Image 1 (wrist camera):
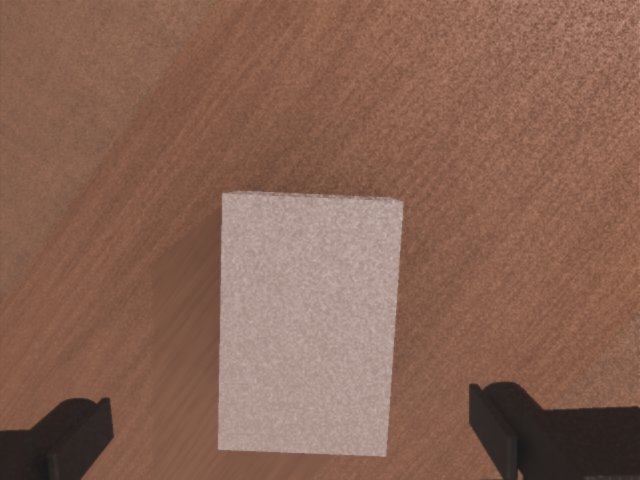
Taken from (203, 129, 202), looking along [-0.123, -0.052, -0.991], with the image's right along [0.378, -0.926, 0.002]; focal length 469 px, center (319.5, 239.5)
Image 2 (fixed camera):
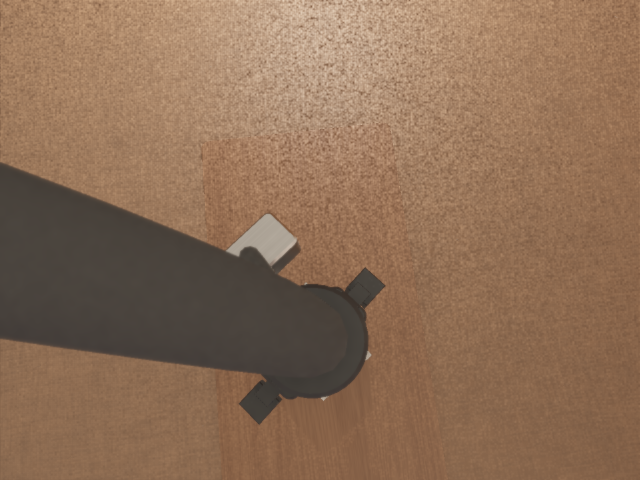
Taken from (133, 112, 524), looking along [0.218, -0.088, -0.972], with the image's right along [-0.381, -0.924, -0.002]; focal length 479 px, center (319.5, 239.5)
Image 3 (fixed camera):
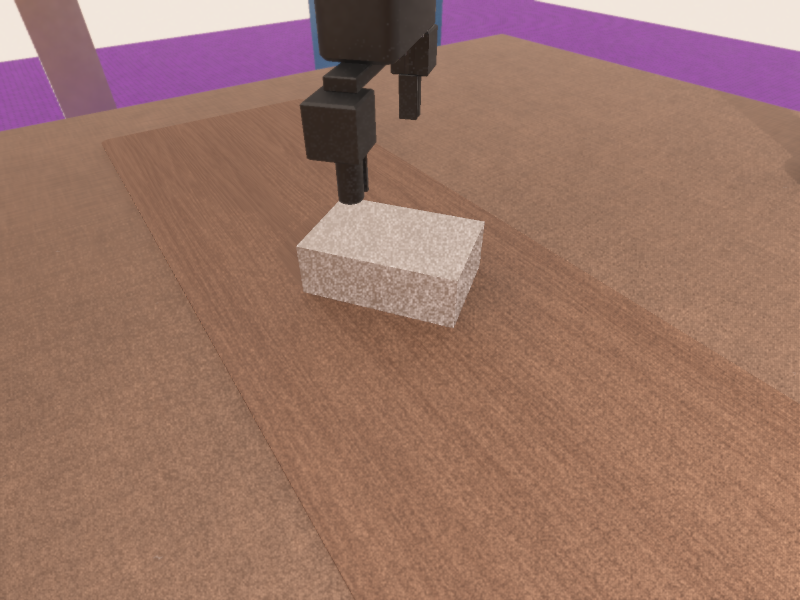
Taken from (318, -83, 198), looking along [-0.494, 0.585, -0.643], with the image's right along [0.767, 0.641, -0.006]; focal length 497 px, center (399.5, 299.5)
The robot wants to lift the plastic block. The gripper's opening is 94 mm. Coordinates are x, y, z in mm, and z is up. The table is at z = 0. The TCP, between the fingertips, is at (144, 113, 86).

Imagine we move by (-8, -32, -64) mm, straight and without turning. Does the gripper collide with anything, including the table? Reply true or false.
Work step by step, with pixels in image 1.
Path of the gripper's tip: (290, 410) to (367, 377)
Height above the table: 86 mm to 21 mm
After 58 mm, a finger hits the plastic block at (230, 398).
Answer: true

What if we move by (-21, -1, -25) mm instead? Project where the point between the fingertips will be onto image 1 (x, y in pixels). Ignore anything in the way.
(274, 429)

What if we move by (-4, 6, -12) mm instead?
(269, 395)

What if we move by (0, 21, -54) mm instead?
(247, 319)
